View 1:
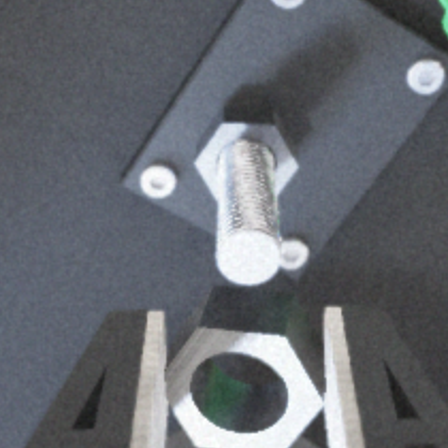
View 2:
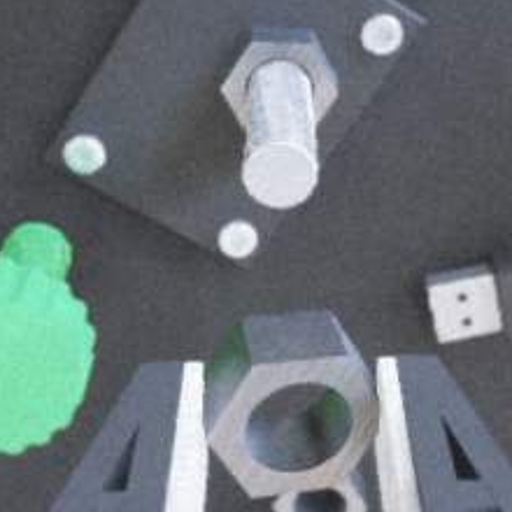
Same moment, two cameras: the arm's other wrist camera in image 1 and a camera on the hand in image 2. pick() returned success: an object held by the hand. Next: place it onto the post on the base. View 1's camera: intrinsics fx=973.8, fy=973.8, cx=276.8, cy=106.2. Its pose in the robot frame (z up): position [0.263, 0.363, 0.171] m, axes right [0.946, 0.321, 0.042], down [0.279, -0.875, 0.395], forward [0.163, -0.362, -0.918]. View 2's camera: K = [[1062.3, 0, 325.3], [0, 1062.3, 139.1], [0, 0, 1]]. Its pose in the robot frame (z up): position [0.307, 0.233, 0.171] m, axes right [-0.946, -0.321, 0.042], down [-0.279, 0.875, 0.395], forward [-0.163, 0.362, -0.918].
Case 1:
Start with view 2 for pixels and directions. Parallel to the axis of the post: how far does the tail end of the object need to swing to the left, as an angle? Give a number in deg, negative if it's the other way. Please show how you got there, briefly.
Leading end at (282, 376)
10 mm back along its center line: (302, 438)
If it were straight, that would be at (283, 438)
The difference has a component of 18.9 px to the right
At about 10.33 px/mm, that's 18.9 / 10.33 = 1.8 mm
Its tail end leans asin(1.8 / 10) = 10° that way, so its leading end points to the left
=> 10

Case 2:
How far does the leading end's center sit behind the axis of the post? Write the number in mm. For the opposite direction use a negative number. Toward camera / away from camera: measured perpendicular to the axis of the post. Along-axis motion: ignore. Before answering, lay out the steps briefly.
View 2: leading end at (282, 376), post at (280, 175)
View 1: leading end at (252, 346), post at (249, 258)
Let g be the gap along the axis, d the offset away from view 2's camera, and s the offset to the right in view 2
s ≈ 0.2 mm
In view 2 it looks 21.1 mm out along the axis: 0.43 g + 0.9 d = 21.1
In view 1 it looks 10.1 mm out along the axis: 0.53 g - 0.85 d - 0.02 s = 10.1
Solving: g = 32.1 mm, d = 8.1 mm
=> 8.1
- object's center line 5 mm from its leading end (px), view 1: (244, 373)
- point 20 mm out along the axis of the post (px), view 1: (251, 340)
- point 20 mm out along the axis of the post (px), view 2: (280, 251)
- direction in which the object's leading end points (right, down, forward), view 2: [-0.22, -0.40, 0.89]
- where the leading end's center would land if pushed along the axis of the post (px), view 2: (281, 231)
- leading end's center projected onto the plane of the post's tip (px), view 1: (248, 210)

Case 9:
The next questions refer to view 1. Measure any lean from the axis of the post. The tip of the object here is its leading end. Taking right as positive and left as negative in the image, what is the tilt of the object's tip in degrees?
11°

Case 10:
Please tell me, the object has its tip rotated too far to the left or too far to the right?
Too far to the right.

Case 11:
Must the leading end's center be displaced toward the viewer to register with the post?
no
